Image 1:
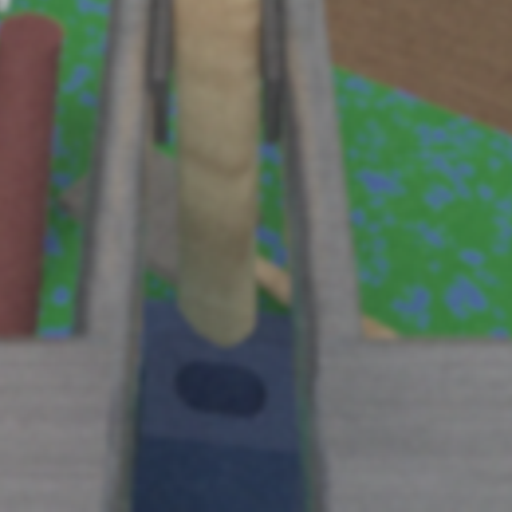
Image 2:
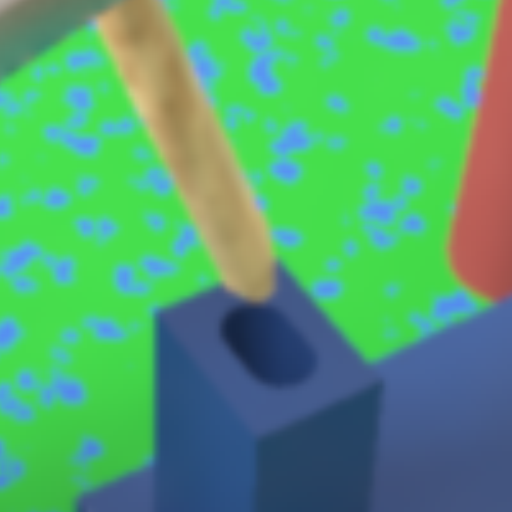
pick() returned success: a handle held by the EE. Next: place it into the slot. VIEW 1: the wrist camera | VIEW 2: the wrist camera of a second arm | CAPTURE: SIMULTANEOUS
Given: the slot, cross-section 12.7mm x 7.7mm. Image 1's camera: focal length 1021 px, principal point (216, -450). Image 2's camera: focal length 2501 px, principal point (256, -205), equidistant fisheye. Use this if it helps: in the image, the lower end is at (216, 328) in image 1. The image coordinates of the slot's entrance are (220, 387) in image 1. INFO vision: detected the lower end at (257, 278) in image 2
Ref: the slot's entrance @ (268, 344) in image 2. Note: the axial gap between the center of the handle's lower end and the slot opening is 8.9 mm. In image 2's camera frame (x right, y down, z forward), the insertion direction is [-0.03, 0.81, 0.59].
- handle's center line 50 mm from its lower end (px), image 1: (216, 52)
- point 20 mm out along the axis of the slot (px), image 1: (243, 250)
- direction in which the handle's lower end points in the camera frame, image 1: [0.00, 0.92, 0.38]
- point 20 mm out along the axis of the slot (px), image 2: (274, 213)
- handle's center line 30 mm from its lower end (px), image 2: (163, 81)
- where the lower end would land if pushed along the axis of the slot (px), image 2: (255, 334)
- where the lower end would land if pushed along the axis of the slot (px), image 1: (206, 388)

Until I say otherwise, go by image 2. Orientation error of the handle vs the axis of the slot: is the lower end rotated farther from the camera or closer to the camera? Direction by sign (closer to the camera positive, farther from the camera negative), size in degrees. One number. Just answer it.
-2.5

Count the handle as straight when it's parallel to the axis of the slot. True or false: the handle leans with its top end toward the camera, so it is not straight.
True

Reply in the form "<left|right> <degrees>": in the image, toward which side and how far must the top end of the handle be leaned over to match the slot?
right 19.3

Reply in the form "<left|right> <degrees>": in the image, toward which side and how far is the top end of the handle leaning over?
left 19.3

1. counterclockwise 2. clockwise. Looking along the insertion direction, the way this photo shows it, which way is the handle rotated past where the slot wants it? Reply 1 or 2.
2

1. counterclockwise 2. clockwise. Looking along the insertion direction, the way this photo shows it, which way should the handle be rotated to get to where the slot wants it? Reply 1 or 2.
1

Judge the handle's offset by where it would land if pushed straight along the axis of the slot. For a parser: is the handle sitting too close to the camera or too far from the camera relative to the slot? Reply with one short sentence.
It is too far from the camera.

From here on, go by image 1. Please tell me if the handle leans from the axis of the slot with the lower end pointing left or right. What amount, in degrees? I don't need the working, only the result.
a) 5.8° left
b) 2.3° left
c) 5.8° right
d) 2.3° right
c

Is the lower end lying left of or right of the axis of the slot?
left

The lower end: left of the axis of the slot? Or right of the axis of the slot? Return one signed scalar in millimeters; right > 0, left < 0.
-1.9
